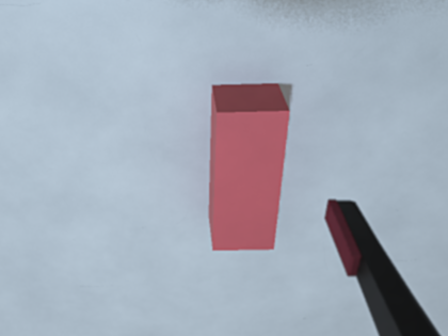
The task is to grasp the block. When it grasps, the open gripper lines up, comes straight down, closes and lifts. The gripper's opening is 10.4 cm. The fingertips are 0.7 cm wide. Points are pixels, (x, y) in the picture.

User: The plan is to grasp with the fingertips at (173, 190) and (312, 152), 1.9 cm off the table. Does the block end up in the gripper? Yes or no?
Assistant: Yes
